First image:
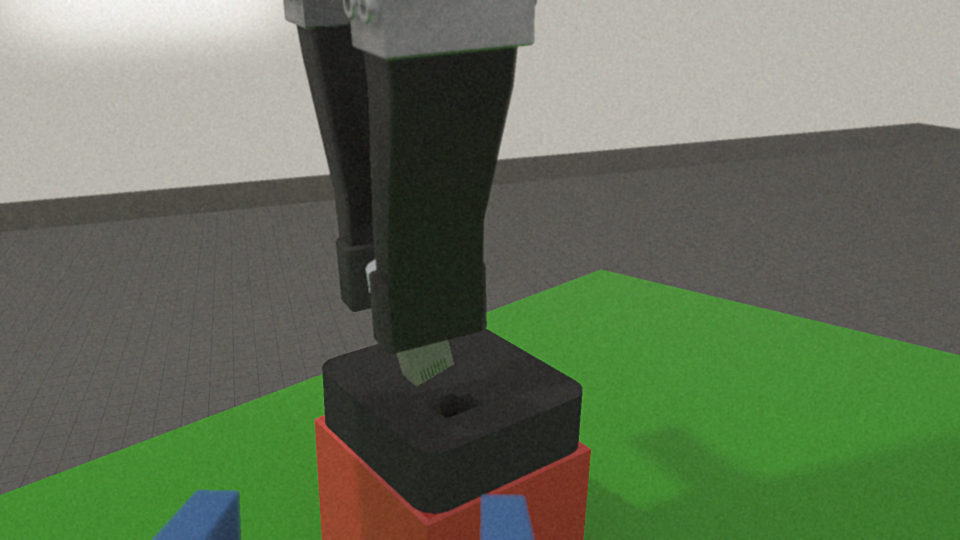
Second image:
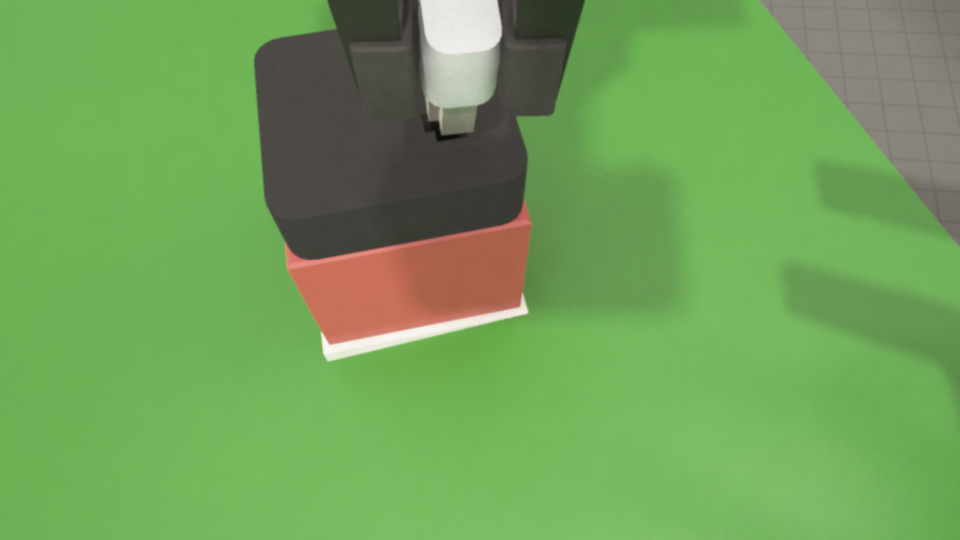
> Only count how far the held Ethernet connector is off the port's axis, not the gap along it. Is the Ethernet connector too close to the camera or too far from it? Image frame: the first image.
Too close
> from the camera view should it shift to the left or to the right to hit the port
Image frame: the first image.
to the right
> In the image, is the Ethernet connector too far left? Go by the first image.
Yes
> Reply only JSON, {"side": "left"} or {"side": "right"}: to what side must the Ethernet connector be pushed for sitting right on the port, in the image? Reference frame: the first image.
{"side": "right"}
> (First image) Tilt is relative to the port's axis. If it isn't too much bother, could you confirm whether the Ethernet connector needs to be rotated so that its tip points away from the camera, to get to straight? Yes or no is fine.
No
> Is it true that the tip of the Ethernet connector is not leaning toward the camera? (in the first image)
Yes
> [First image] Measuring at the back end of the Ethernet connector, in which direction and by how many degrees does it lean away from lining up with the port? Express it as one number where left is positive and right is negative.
+13°
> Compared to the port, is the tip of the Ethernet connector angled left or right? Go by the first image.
Right.
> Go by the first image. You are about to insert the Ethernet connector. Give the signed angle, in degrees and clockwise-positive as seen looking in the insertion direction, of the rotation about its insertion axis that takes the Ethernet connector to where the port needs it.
-4°
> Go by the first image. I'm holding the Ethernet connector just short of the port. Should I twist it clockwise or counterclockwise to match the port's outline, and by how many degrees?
Counterclockwise, 4 degrees.
